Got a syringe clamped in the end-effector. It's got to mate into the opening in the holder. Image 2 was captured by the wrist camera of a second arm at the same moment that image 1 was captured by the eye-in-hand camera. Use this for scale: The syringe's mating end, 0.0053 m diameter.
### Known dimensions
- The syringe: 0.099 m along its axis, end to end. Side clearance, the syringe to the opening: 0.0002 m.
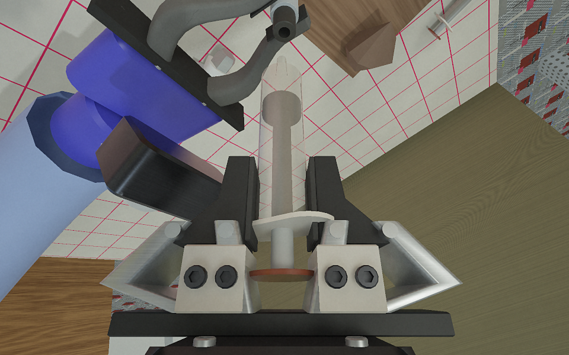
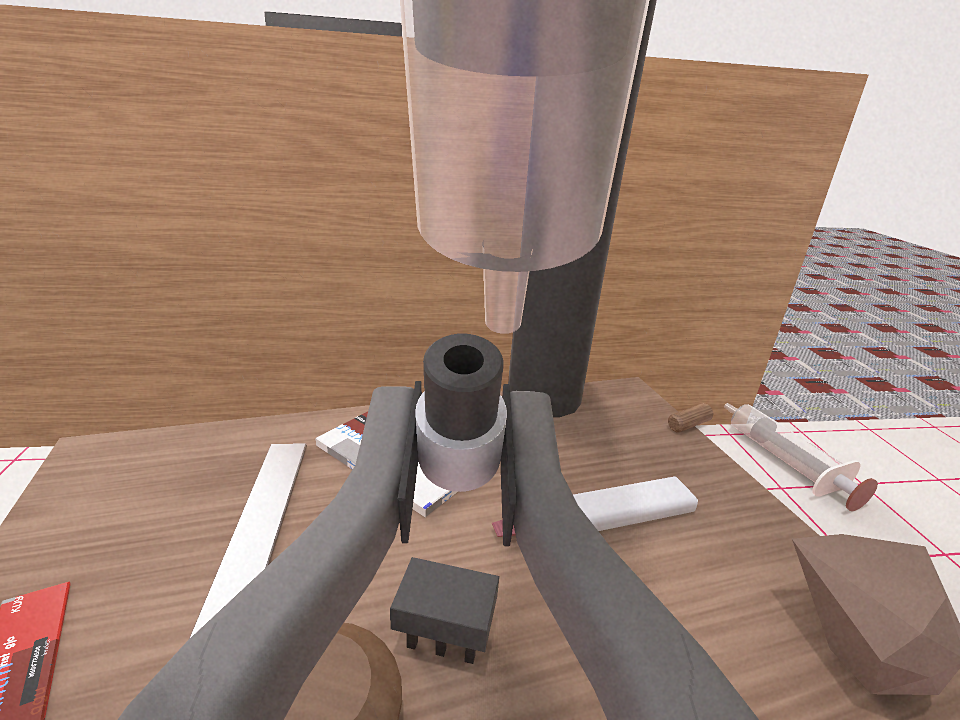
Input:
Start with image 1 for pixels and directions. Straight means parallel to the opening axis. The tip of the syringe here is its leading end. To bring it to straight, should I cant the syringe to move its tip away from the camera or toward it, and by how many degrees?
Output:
Tip toward the camera, 3°

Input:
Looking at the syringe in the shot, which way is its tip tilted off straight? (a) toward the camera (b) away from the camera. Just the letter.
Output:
b

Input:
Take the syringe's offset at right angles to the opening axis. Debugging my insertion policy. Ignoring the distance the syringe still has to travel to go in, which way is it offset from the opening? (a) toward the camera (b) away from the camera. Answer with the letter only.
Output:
b

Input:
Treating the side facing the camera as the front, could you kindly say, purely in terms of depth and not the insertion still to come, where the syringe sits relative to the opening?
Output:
Behind it

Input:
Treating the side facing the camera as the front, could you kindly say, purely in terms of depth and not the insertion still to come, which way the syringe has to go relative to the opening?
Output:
Toward the front

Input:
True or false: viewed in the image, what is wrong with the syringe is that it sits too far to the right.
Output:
False
